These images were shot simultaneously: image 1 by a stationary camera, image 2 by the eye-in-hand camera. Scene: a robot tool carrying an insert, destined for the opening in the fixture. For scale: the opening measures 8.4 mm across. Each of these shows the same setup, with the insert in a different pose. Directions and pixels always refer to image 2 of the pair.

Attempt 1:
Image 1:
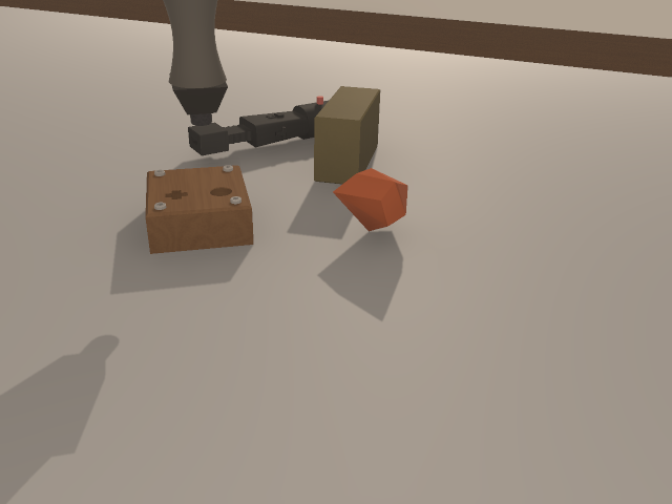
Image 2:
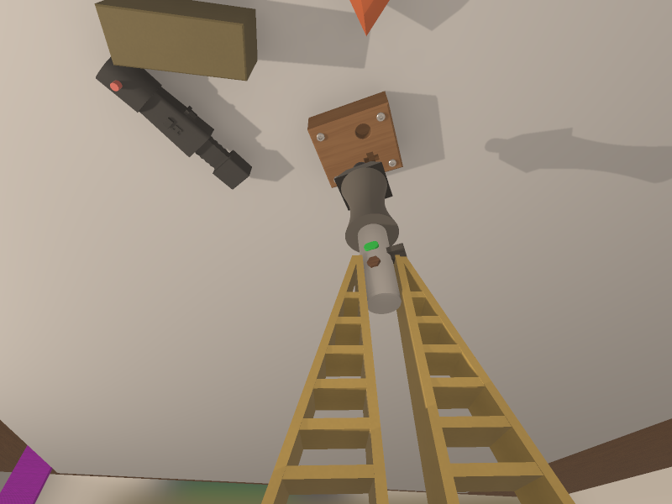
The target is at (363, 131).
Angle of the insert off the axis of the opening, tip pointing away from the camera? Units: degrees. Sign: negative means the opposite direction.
0
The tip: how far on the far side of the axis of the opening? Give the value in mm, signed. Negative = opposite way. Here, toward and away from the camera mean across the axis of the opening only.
5.8
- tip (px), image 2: (360, 168)
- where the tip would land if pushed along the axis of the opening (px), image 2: (357, 142)
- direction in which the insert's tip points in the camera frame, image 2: [-0.04, -0.71, 0.71]

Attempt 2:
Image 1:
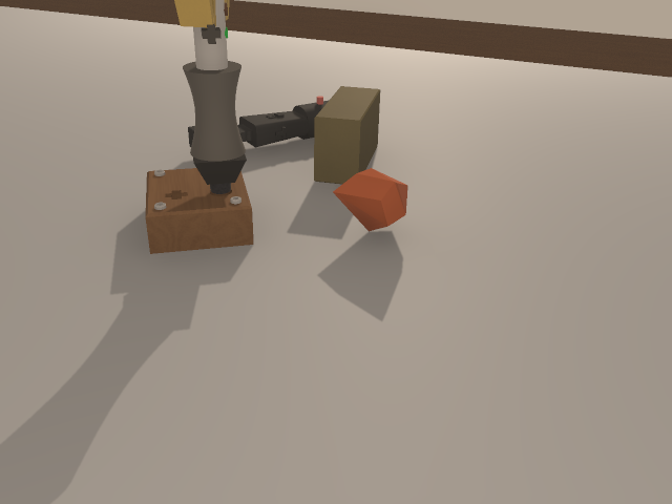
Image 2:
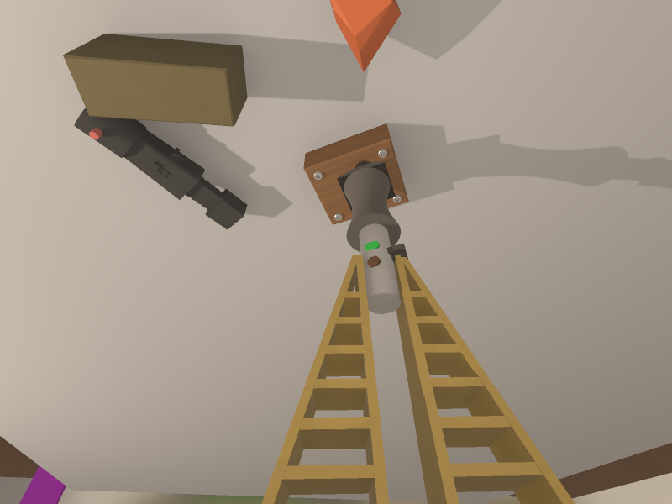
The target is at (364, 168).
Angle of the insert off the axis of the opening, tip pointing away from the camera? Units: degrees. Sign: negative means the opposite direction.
0
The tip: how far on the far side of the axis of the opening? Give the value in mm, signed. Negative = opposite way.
-0.1
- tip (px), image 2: (364, 169)
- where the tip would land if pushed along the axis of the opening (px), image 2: (364, 168)
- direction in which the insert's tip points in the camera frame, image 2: [-0.01, -0.70, 0.71]
